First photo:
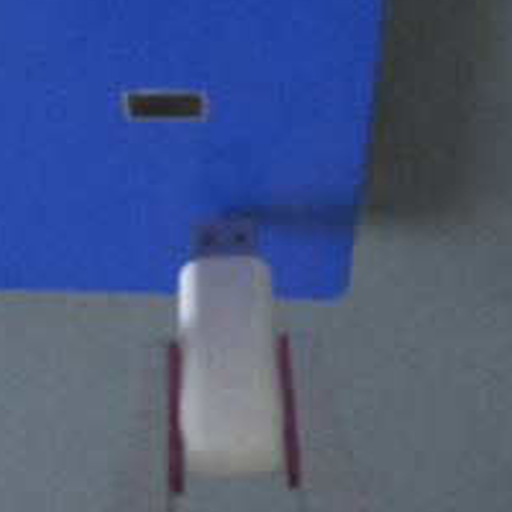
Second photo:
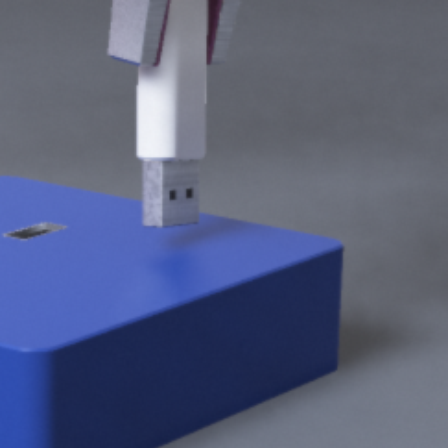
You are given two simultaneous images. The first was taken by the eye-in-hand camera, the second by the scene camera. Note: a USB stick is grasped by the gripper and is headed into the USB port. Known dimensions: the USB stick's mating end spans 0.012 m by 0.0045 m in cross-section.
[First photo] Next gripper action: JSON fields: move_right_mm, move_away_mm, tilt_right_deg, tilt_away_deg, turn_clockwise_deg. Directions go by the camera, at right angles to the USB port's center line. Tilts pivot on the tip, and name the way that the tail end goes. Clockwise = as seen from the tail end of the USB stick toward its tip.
{"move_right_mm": -13.1, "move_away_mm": -22.6, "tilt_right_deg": -5, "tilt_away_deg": 7, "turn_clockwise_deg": 1}
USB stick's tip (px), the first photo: (223, 227)
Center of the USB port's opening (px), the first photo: (164, 105)
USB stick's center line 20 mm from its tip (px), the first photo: (227, 308)
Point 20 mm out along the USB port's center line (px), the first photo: (146, 189)
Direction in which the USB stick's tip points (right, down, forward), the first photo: [-0.03, -0.77, 0.63]
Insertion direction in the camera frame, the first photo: [0.08, -0.83, 0.55]
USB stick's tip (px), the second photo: (170, 224)
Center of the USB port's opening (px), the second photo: (35, 231)
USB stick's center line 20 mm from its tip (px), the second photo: (171, 114)
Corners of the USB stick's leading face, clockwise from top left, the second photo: (141, 226), (179, 221), (199, 223), (162, 228)
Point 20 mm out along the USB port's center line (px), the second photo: (35, 124)
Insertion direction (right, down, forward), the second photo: [-0.03, 0.94, 0.33]
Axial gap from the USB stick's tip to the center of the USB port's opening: 3.6 mm
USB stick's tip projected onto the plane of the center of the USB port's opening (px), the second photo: (170, 244)
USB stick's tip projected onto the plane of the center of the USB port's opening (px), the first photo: (225, 213)
